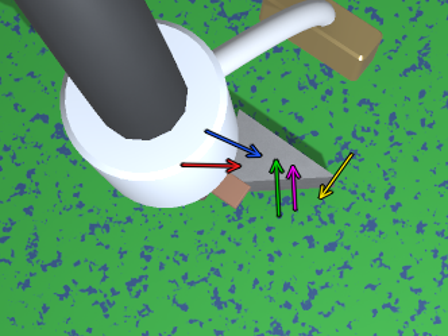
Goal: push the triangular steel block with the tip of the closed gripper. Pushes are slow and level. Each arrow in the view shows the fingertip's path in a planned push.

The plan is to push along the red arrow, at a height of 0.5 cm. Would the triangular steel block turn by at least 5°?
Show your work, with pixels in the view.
The push goes from [182, 164] to [238, 166].
In the view, it goes mostly right.
The center of mass is at [264, 162]. Projected to the push's height, it's at [265, 166].
The push's line passes through the center of mass.
Pushing right, through the center of mass, slides it with almost no turn.
Answer: No.
